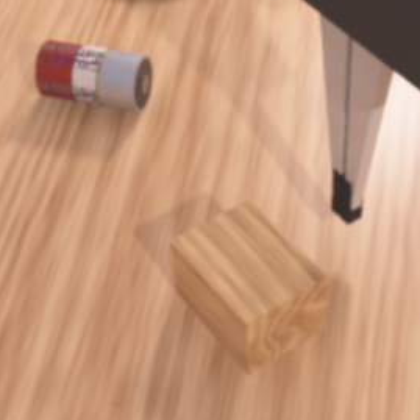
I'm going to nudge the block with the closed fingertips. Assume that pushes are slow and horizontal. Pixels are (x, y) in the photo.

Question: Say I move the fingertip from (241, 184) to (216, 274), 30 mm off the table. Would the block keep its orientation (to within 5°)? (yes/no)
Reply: no

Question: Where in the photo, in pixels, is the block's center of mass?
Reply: (249, 285)
